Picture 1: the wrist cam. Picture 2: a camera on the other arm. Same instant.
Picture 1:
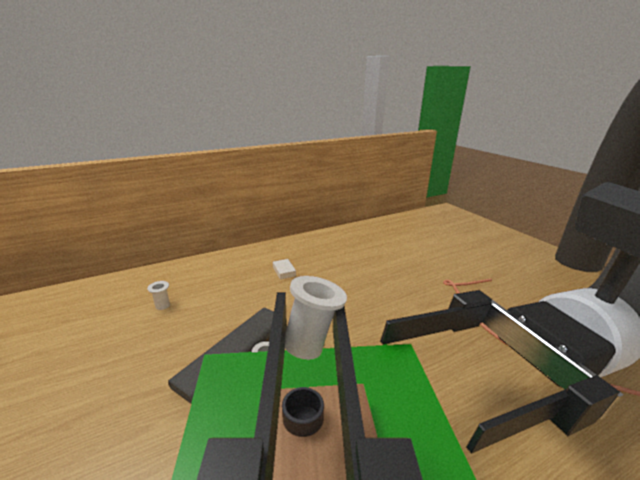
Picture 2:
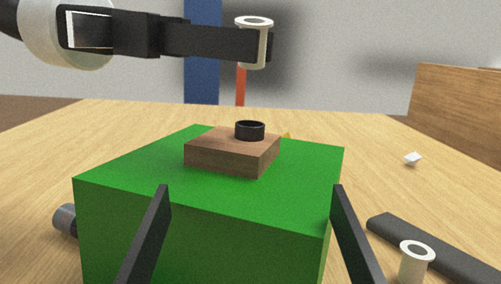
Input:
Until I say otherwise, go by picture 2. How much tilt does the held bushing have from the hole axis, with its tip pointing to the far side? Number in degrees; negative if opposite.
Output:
15.5
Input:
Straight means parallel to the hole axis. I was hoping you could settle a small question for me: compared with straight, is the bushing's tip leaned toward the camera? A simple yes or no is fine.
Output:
No
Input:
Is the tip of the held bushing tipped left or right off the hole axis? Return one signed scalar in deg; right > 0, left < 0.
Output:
0.0
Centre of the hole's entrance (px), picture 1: x=303, y=403
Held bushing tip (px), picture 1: x=302, y=345
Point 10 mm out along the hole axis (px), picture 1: x=302, y=390
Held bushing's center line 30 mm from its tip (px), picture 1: x=318, y=290
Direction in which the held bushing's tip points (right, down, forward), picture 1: [-0.25, 0.91, 0.35]
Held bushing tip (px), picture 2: x=251, y=65
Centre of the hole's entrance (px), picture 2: x=250, y=123
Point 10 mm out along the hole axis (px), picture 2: x=251, y=110
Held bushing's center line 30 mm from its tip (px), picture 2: x=254, y=20
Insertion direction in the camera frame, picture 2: [-0.06, 0.95, 0.30]
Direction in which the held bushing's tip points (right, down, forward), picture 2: [-0.06, 0.84, 0.54]
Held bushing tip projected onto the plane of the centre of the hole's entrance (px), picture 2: x=247, y=123
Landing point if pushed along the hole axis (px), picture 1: x=303, y=406
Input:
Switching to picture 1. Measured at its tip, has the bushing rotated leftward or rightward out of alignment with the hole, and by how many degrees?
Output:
Leftward, 14.4°
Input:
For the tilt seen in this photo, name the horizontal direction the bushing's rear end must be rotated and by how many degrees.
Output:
Left, 14.4°
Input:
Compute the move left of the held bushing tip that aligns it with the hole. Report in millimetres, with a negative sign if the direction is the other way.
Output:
0
